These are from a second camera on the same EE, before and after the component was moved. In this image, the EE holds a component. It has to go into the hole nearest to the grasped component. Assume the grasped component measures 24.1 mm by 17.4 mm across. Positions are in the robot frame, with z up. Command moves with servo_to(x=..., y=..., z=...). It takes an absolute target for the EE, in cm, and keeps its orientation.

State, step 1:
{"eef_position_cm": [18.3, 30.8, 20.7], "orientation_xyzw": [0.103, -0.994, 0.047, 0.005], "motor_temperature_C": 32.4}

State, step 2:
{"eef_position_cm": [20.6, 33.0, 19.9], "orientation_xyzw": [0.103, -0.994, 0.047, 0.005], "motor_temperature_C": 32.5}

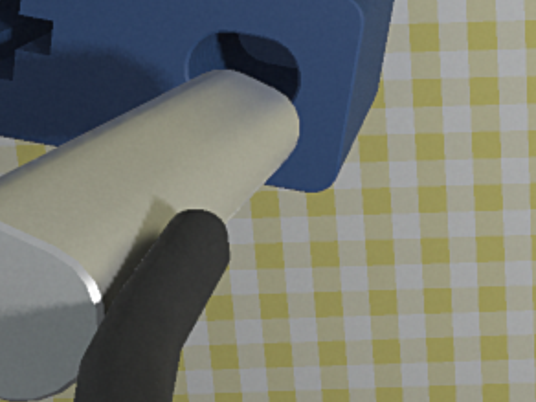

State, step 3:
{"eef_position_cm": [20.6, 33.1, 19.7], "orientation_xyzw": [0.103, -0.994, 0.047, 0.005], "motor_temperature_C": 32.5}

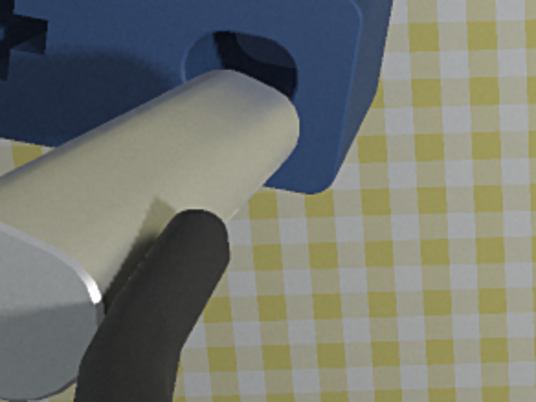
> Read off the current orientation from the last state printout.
[0.103, -0.994, 0.047, 0.005]
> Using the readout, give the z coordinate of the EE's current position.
19.7 cm
